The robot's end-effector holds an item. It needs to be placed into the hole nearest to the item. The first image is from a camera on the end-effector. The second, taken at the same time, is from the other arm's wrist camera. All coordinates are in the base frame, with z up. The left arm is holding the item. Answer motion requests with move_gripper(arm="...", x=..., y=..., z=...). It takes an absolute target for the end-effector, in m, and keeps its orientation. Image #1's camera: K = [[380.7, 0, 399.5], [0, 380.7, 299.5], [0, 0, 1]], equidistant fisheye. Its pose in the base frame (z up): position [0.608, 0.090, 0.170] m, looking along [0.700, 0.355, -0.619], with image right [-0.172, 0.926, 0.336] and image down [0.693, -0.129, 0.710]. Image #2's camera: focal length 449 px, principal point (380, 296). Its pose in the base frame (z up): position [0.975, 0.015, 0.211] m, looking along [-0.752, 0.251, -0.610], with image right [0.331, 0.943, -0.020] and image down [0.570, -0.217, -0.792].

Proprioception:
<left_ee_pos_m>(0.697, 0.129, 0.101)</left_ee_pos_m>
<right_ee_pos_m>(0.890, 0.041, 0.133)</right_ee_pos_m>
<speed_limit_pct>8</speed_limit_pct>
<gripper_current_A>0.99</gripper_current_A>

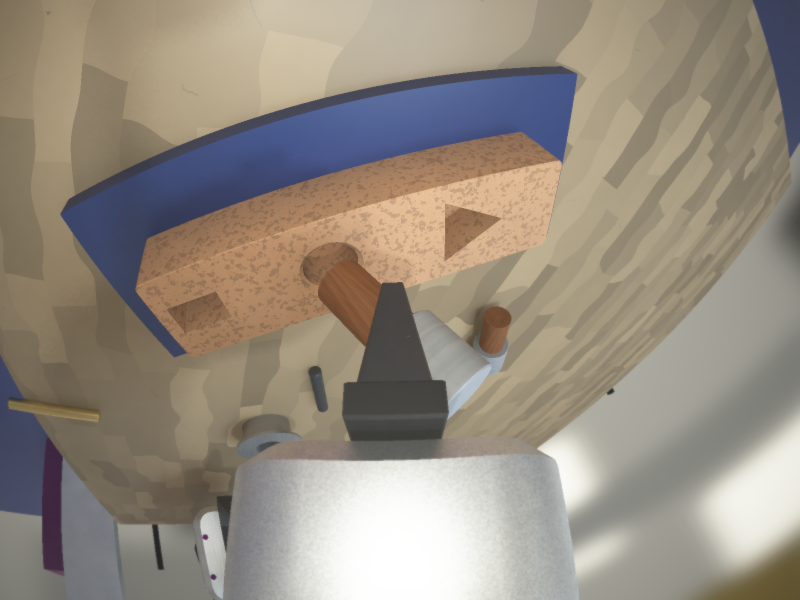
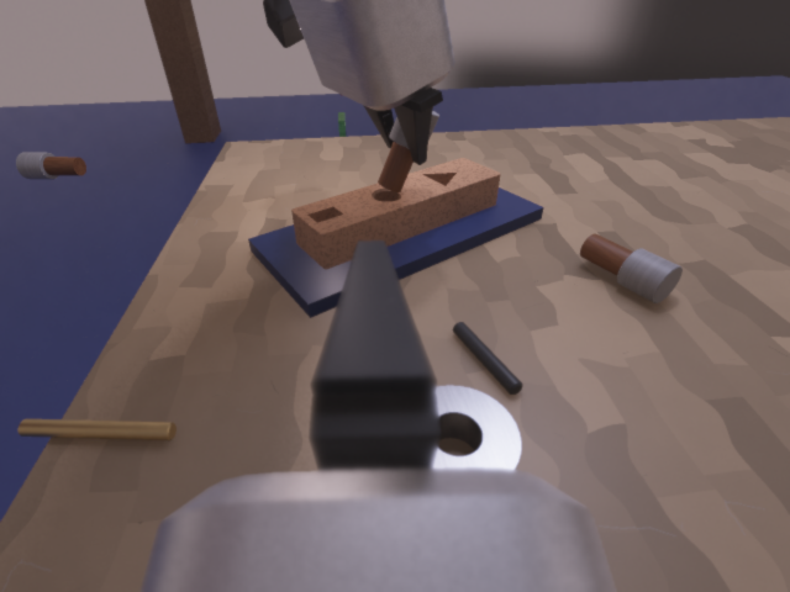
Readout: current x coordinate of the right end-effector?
0.890 m
